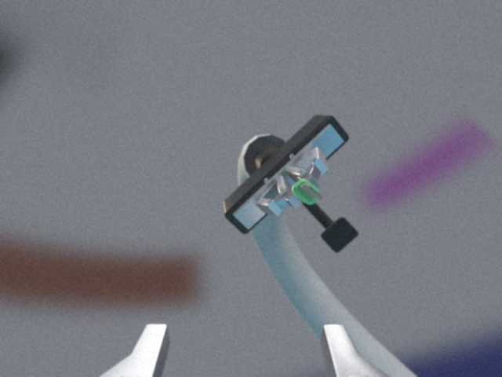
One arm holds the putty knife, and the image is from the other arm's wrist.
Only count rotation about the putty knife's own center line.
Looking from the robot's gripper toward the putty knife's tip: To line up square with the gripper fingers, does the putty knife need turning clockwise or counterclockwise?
Counterclockwise
